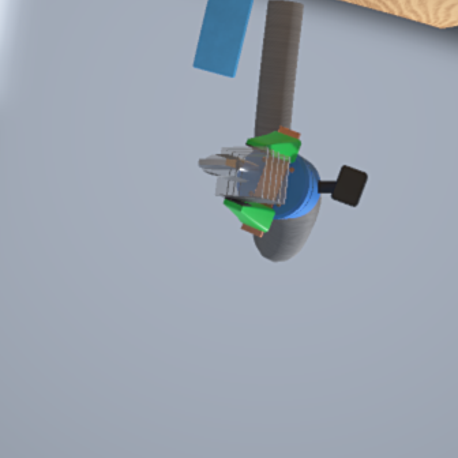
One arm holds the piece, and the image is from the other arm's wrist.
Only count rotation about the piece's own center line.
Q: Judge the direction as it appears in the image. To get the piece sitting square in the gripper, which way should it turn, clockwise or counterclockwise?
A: Clockwise
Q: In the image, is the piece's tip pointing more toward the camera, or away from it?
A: Toward
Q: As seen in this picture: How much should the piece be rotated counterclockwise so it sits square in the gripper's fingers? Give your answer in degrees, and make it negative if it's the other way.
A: -16.8
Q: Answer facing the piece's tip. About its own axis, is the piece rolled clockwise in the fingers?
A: No
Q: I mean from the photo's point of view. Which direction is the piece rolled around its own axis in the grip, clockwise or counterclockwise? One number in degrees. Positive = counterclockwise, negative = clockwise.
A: 16.8
